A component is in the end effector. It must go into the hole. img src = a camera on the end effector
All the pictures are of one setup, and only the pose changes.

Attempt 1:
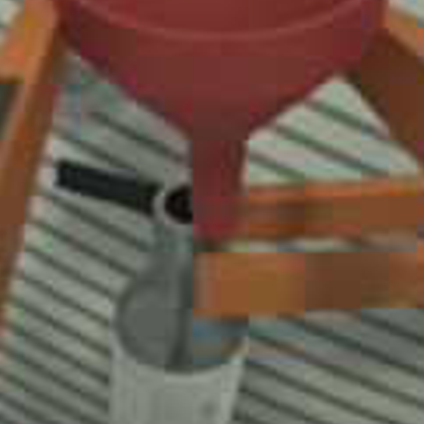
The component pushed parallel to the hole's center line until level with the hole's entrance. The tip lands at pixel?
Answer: [213, 233]

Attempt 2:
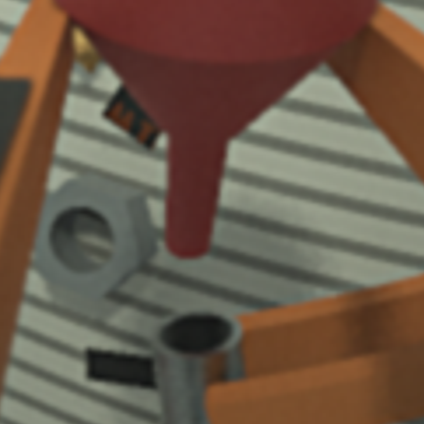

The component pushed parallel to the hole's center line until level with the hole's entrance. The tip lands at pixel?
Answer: [194, 300]
